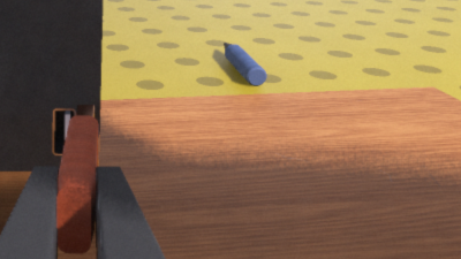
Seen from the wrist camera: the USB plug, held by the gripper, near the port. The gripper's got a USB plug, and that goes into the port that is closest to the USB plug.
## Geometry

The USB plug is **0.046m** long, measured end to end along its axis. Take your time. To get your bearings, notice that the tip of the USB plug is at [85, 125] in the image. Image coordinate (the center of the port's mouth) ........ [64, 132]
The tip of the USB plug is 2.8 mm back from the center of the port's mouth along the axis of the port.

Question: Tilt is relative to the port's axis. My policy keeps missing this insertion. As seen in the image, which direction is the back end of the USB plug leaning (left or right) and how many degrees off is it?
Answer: Left, 4 degrees
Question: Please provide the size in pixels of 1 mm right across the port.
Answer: 3.7
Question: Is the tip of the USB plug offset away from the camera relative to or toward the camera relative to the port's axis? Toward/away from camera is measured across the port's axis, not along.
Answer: toward
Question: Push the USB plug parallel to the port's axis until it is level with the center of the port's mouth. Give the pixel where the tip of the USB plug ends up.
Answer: [85, 121]
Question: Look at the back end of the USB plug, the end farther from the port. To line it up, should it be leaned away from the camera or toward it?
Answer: Away
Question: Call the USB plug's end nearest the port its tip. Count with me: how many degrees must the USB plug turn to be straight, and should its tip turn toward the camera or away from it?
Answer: 2 degrees, toward the camera.
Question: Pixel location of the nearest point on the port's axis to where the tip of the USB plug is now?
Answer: [63, 136]
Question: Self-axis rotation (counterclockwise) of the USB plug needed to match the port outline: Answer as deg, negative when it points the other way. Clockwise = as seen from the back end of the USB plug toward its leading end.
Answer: -1
